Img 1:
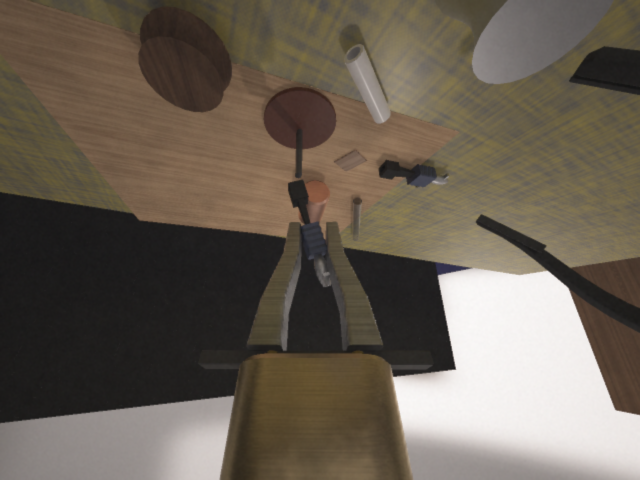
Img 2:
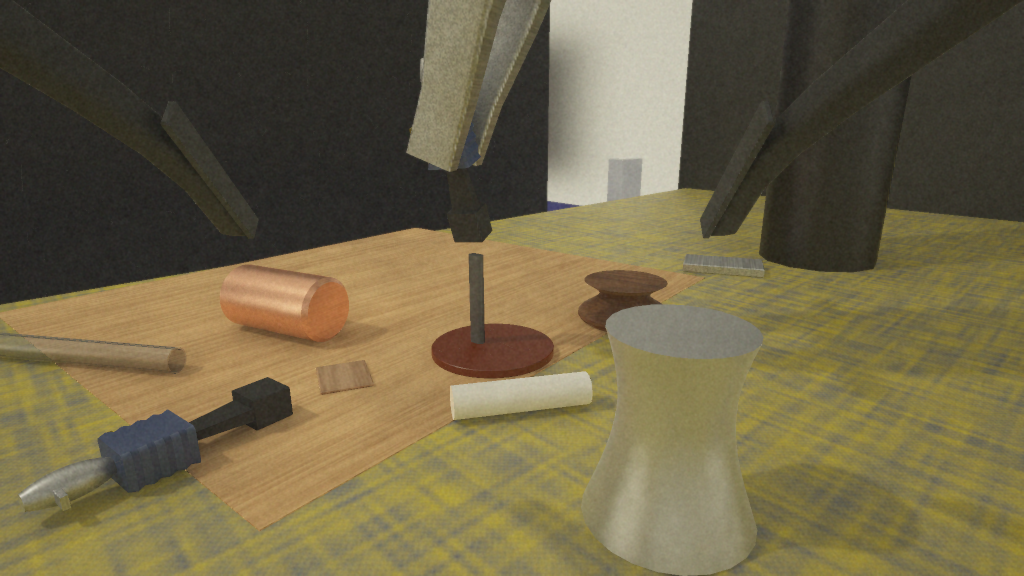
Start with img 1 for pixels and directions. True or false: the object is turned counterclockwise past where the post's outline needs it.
True
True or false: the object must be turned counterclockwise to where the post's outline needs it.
False
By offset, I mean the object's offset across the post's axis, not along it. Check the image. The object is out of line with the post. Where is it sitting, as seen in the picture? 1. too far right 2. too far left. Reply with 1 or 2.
2
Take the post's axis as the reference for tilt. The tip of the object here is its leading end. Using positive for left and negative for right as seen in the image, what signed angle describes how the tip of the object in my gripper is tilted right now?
17.2°
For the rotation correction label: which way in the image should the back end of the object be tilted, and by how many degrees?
Left, 17.2°
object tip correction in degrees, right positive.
17.2
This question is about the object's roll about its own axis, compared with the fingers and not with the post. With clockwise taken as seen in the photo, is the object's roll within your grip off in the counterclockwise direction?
No
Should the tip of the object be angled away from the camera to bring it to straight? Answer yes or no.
yes
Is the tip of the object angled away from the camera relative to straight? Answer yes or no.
no
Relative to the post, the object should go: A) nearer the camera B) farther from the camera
A
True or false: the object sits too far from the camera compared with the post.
True
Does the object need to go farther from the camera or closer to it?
Closer to the camera, by 2.0 mm.
